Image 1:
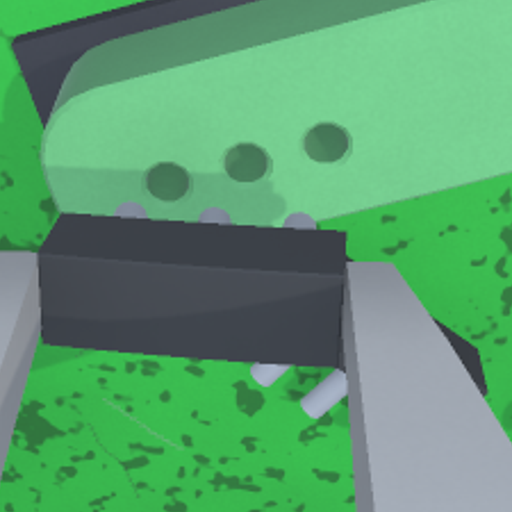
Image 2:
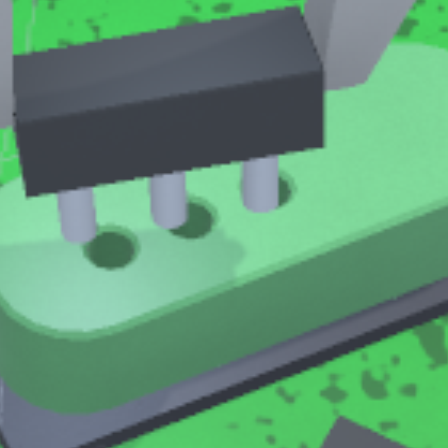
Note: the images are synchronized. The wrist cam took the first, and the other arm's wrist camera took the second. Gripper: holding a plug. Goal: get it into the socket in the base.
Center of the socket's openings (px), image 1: [245, 166]
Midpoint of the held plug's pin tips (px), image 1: [214, 222]
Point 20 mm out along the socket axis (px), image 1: [242, 239]
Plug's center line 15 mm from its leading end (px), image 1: [200, 270]
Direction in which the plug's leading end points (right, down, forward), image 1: [0.13, -0.25, 0.96]
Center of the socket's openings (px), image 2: [189, 217]
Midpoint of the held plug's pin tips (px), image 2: [169, 215]
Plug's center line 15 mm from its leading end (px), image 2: [163, 132]
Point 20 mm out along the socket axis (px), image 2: [198, 119]
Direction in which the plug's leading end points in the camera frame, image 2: [0.19, 0.71, 0.68]
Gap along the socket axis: 7.4 mm
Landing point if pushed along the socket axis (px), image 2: [166, 250]
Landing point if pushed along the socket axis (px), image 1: [217, 196]

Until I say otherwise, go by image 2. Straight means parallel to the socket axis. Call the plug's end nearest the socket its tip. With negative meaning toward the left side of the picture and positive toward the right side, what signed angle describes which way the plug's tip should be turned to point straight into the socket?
-6°

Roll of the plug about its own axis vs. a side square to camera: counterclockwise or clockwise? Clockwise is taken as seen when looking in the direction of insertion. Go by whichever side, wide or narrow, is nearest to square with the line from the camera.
Counterclockwise

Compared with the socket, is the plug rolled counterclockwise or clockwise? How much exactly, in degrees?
17° clockwise

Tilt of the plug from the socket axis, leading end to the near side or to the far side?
Near side

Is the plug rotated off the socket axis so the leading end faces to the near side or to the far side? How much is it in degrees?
5° to the near side

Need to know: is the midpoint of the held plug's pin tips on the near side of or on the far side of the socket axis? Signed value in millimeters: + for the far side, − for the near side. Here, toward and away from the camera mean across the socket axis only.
-6.1

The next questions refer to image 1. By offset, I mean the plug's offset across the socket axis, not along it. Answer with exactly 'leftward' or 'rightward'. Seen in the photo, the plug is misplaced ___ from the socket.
leftward

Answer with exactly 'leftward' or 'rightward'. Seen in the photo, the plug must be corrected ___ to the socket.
rightward
